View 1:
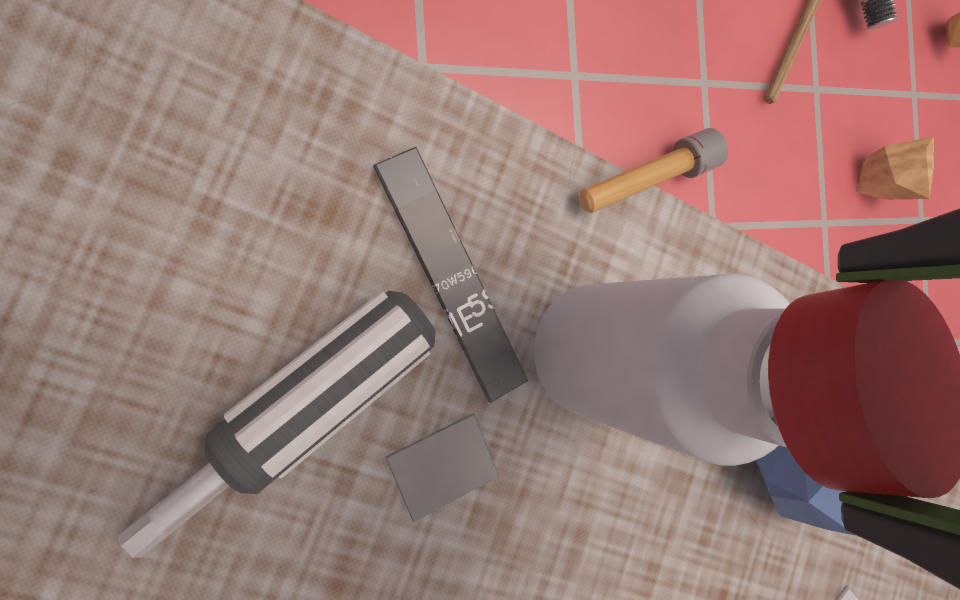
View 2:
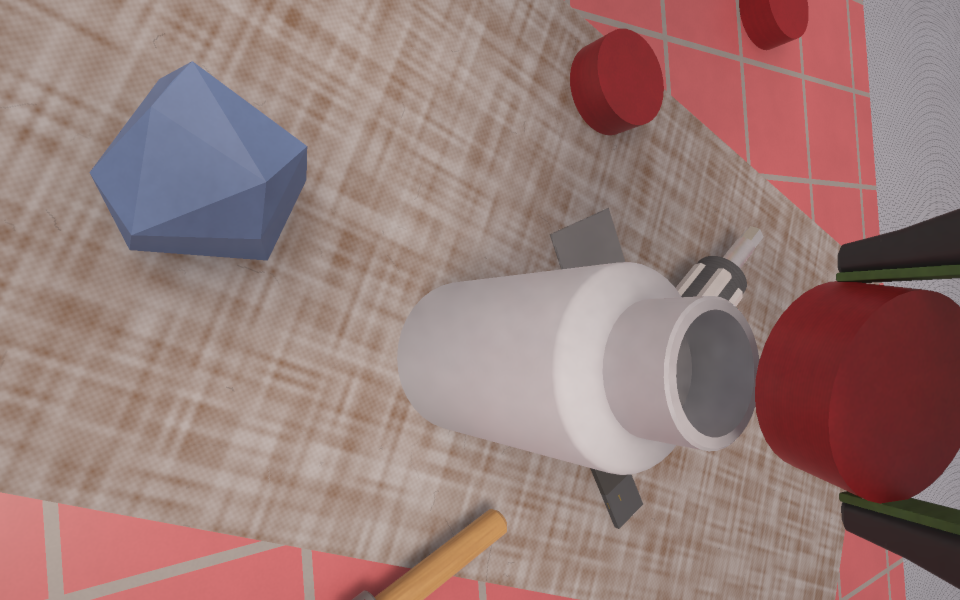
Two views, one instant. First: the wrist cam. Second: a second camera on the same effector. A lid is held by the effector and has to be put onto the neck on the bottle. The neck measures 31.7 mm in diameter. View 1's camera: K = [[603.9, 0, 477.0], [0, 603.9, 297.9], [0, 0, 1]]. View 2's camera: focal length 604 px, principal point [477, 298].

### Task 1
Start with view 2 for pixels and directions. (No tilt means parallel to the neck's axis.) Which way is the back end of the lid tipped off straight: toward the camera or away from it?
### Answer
The back end is tipped toward the camera.

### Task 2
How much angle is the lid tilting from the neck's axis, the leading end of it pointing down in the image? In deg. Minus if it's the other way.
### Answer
-11

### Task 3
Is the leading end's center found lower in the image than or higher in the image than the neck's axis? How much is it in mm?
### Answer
0.8 mm higher

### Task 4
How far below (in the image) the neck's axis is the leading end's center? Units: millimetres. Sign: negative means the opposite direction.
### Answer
-0.8

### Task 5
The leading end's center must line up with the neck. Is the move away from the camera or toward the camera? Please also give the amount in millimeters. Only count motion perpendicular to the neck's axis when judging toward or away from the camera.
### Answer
11.5 mm toward

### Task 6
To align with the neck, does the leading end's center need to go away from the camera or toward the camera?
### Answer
Toward
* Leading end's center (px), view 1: [828, 389]
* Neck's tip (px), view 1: [806, 379]
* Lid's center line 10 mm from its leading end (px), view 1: [884, 386]
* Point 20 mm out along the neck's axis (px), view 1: [892, 391]
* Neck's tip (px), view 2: [717, 373]
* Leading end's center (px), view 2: [828, 376]
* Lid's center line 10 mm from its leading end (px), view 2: [878, 390]
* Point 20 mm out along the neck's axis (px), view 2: [817, 379]
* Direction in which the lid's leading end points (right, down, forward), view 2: [-0.36, -0.13, 0.93]
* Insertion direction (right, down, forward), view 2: [-0.55, 0.04, 0.83]
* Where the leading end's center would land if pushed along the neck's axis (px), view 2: [750, 371]
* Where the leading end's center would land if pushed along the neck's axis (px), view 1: [765, 379]

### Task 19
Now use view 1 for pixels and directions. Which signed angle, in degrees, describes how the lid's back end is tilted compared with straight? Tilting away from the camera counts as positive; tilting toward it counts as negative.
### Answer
+11°
